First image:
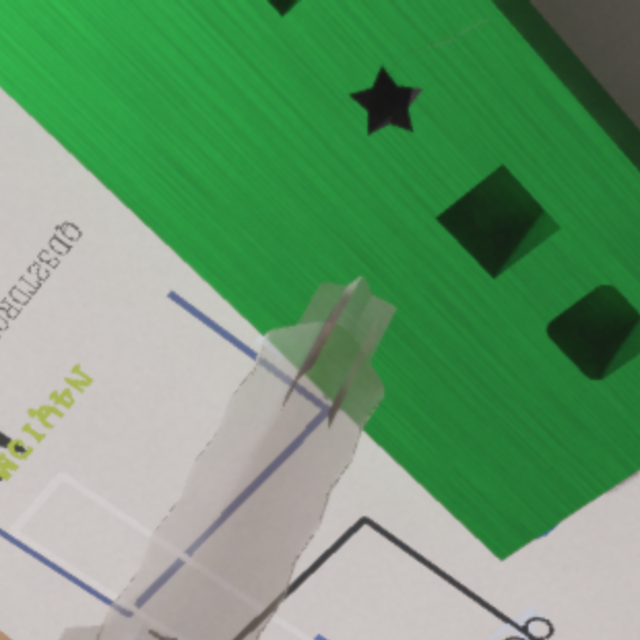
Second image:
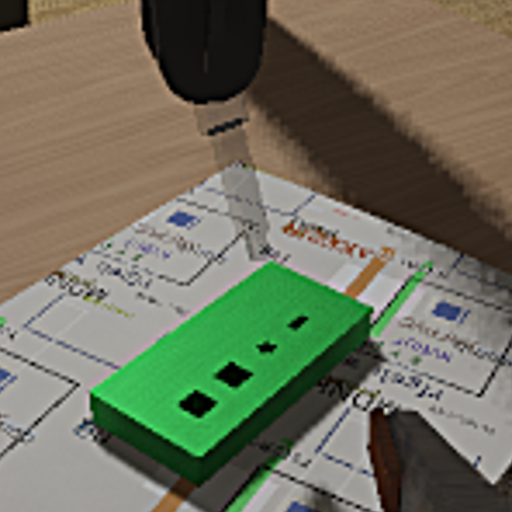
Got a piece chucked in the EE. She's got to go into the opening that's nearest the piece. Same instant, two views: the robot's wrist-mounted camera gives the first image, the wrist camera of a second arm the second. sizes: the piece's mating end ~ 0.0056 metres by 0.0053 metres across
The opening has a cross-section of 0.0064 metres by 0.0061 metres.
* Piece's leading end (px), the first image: (358, 303)
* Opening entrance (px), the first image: (386, 103)
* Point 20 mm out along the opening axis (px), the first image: (361, 205)
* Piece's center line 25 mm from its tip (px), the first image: (217, 567)
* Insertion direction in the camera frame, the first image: [0.06, -0.58, 0.81]
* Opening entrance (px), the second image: (266, 348)
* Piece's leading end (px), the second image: (259, 257)
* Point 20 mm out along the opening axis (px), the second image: (270, 286)
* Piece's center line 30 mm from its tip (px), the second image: (229, 143)
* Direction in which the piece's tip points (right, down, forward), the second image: [0.24, 0.88, 0.41]
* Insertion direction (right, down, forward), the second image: [-0.03, 0.79, 0.61]
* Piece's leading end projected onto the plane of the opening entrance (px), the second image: (255, 350)
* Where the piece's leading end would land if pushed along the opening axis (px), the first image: (394, 138)
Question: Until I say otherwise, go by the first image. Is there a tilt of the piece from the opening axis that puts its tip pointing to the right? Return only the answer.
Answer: Yes
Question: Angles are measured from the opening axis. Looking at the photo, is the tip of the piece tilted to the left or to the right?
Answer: To the right.
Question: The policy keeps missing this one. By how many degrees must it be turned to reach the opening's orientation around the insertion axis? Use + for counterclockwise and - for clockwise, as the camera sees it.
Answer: 18°
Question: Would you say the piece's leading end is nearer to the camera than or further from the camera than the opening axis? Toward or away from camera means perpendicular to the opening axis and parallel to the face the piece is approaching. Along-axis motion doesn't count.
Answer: Further
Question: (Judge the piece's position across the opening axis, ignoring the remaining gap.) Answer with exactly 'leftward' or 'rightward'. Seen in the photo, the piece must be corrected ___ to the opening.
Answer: leftward
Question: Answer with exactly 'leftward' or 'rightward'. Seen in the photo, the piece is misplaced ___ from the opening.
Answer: rightward
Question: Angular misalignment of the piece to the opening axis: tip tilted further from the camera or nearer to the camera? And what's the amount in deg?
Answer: Nearer, 17°
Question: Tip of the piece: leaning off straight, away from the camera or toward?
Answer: Toward
